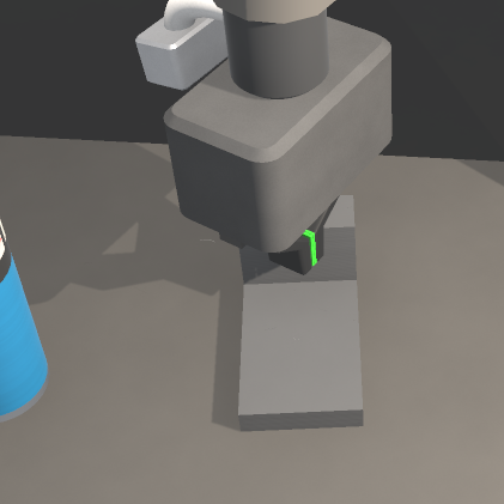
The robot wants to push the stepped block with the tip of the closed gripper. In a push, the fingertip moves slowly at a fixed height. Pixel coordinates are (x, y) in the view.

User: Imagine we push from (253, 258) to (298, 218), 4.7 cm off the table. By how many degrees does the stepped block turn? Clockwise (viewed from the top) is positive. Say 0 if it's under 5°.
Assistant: 35
